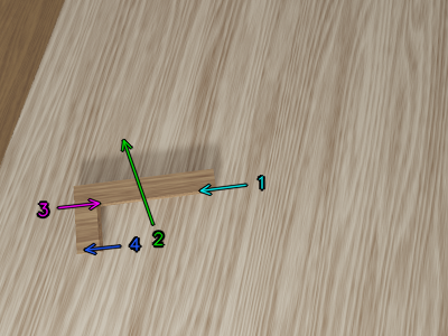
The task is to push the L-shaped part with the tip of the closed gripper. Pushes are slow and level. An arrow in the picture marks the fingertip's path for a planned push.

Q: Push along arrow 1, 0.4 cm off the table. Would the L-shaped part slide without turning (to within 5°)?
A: Yes.

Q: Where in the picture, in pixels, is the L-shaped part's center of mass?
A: (132, 198)

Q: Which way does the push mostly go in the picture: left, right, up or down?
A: left

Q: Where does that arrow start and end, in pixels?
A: From (246, 185) to (200, 190)
